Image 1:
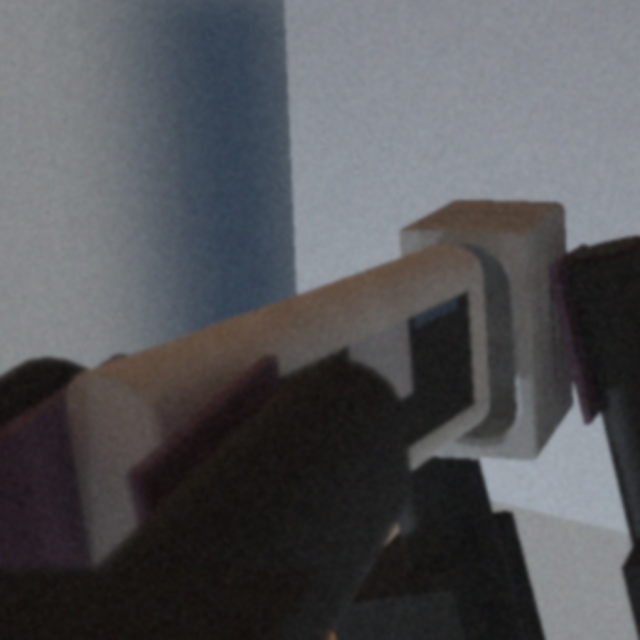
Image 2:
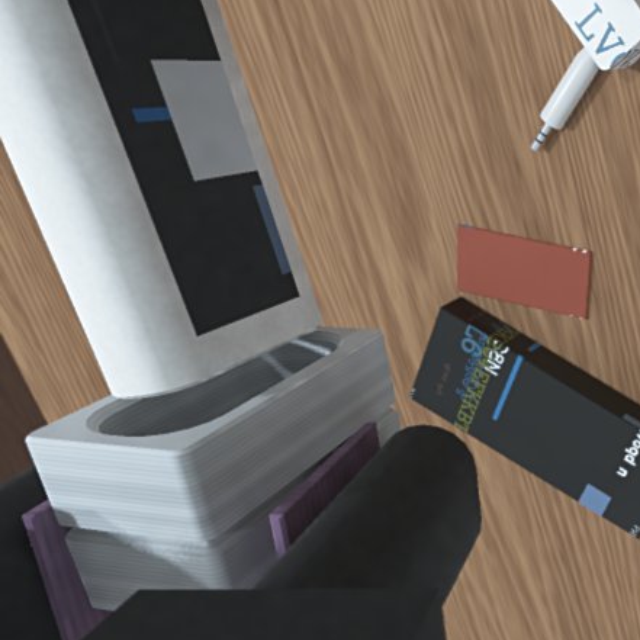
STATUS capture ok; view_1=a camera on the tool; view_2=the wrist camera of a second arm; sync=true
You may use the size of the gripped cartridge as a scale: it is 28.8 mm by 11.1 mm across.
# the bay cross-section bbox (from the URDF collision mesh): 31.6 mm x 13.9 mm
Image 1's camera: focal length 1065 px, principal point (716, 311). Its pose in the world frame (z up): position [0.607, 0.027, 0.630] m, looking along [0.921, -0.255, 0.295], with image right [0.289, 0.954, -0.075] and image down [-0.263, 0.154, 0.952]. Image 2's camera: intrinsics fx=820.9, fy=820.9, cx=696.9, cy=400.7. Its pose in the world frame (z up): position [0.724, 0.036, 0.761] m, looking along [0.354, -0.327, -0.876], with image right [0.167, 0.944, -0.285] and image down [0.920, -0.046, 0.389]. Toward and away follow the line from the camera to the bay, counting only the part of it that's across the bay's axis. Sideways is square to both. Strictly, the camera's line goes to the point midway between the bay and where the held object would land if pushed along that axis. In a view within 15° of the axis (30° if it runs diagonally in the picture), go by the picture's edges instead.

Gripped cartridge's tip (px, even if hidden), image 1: (455, 335)
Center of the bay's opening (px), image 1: (469, 348)
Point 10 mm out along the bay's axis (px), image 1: (445, 370)
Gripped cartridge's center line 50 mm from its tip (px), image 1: (225, 457)
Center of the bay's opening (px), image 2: (229, 375)
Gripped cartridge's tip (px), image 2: (230, 357)
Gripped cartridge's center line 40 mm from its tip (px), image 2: (100, 11)
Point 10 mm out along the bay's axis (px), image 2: (207, 297)
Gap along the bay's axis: 0.0013 m
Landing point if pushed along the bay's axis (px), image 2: (232, 367)
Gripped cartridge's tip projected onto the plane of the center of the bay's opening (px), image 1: (458, 333)
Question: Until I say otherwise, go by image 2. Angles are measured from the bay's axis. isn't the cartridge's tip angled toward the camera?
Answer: yes
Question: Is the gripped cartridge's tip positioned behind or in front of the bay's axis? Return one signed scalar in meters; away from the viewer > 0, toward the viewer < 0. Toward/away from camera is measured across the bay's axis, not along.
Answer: 0.0028
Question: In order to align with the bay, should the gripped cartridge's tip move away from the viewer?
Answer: No
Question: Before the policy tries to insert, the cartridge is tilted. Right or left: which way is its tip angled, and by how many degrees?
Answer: Right, 5 degrees
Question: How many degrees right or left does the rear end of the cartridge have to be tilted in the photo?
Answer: 5° right.
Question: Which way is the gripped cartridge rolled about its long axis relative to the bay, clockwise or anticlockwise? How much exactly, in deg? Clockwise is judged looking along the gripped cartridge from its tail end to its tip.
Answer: 0°
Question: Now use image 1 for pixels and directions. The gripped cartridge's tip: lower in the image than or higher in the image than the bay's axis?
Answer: Higher
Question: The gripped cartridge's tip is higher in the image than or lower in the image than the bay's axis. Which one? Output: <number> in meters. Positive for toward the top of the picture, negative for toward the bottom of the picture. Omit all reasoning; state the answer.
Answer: 0.0024
